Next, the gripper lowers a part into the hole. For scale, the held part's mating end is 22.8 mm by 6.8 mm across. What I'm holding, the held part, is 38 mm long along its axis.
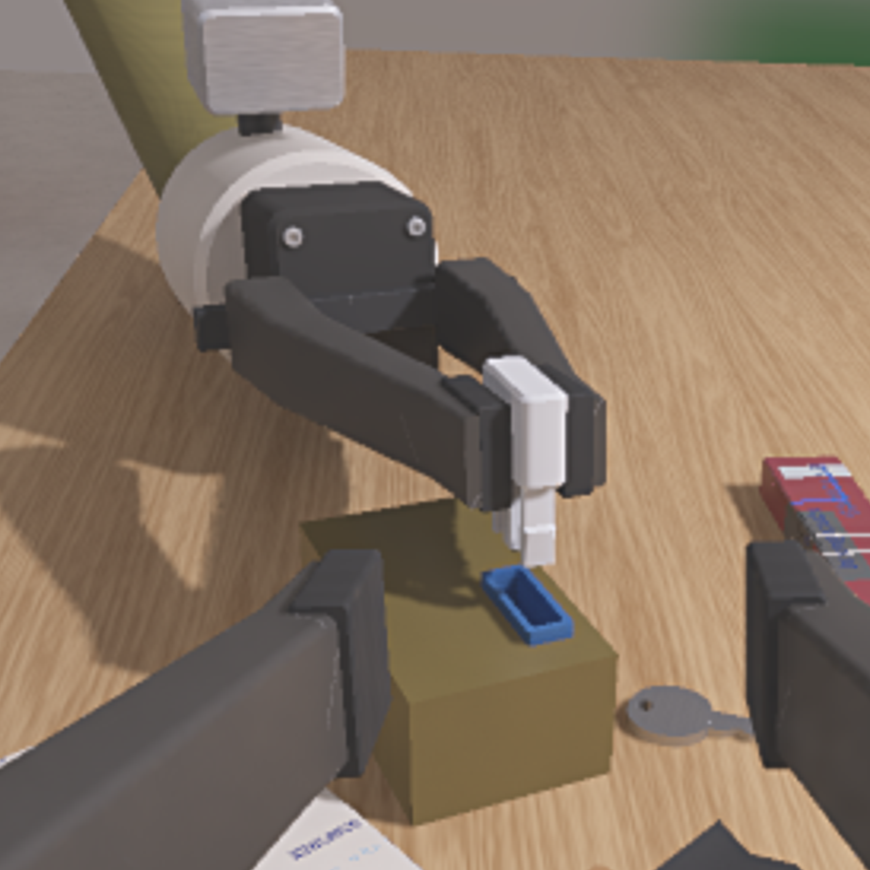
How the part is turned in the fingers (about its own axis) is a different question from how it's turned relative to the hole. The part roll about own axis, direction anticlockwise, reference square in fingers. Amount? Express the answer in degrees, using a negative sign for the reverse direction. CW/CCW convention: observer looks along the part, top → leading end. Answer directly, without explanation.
-3.4

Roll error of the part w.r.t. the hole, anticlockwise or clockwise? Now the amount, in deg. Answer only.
Clockwise, 4.2°

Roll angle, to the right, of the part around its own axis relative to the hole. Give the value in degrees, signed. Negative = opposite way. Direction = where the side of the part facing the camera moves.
-4.2

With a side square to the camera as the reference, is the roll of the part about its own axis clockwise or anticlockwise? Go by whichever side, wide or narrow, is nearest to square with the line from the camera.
Anticlockwise

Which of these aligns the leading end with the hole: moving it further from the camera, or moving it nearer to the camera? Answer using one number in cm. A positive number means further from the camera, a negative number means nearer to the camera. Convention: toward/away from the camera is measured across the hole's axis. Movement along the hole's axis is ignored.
-0.6

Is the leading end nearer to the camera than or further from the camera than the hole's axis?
Further

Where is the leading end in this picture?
x=522, y=545

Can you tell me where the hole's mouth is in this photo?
x=526, y=596

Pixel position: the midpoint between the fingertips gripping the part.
x=537, y=453

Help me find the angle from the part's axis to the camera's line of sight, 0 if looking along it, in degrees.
65.1°

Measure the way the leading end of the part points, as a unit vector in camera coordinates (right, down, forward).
[-0.03, 0.91, 0.42]

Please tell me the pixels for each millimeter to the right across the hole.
4.7

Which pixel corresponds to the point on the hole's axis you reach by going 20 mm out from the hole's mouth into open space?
x=528, y=513

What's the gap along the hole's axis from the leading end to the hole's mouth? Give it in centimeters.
0.9 cm

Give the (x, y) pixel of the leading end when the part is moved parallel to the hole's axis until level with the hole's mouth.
x=521, y=581

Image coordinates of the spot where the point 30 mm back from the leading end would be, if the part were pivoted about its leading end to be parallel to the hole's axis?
x=525, y=415

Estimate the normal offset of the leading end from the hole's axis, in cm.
0.6 cm
